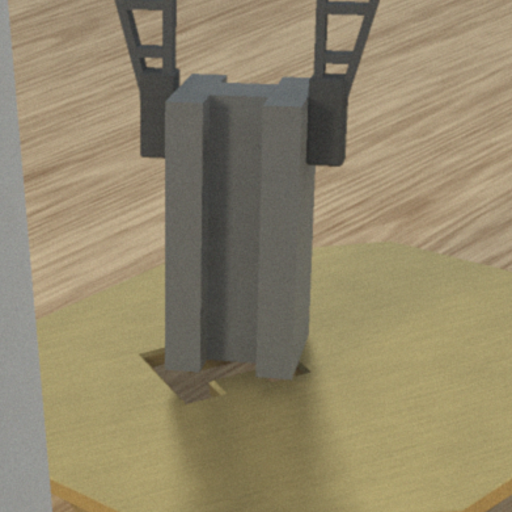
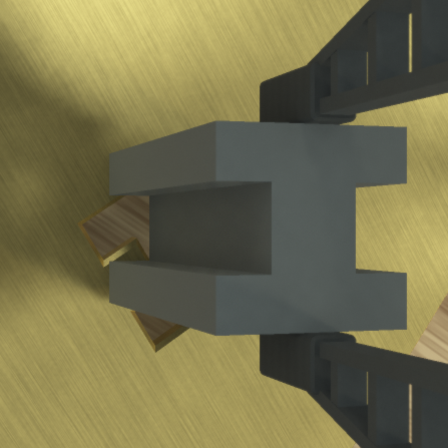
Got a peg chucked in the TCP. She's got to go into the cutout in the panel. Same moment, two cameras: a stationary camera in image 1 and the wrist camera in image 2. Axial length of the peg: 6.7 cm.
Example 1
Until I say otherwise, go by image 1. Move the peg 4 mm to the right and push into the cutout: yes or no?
No. That move goes the wrong way. Tilt the peg's tail end 5° to the left and 3° nearer to the camera, pivoting on its tip. Turn it 33° anticlockwise, as seen from its tail end. Move the peg 4 mm to the left. Then push it straight in.

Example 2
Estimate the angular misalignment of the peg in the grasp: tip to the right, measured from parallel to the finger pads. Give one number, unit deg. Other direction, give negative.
0
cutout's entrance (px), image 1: (222, 362)
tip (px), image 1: (238, 351)
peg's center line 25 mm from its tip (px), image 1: (240, 258)
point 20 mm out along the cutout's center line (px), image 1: (216, 291)
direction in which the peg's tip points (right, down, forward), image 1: [0.02, 0.91, 0.41]
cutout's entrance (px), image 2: (179, 246)
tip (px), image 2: (180, 228)
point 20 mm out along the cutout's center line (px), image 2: (216, 255)
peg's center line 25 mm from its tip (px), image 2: (219, 228)
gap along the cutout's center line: 3 mm
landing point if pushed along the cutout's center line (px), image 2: (175, 227)
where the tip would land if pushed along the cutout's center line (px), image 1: (239, 361)

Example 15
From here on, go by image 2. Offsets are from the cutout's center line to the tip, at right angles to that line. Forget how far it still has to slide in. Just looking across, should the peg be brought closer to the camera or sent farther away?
farther away

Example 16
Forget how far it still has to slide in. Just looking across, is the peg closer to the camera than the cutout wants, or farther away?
closer

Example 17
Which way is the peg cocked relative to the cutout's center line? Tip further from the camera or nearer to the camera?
further

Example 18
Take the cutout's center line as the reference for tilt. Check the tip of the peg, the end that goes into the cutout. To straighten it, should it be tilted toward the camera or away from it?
Toward the camera
